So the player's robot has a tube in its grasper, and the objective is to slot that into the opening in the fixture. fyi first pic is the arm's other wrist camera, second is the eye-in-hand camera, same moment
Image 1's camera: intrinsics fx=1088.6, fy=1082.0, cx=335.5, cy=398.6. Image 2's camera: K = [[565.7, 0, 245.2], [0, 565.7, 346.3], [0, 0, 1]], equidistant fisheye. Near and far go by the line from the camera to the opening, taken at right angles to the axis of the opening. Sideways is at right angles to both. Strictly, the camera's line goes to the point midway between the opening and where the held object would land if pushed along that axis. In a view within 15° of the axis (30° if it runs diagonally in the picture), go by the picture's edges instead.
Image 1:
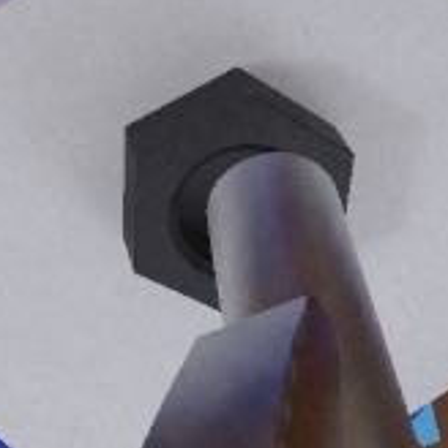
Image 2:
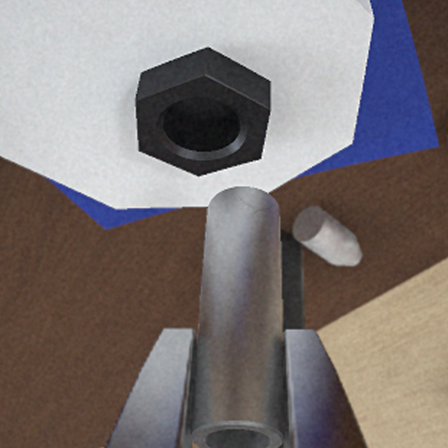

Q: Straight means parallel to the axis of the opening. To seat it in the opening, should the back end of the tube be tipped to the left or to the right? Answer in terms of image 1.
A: right

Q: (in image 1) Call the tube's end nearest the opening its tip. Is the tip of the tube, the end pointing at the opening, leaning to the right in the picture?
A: Yes

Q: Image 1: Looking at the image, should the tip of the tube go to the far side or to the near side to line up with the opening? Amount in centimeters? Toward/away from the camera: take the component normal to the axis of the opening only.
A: 1.4 cm to the far side
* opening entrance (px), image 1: [244, 215]
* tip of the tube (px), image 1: [273, 211]
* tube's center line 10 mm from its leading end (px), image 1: [282, 248]
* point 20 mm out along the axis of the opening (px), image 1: [271, 271]
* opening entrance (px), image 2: [201, 130]
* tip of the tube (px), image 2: [243, 212]
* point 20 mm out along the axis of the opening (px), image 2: [196, 180]
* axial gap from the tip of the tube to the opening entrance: 2.6 cm
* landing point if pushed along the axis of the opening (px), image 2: [245, 145]
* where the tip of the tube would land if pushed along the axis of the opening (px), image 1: [235, 139]
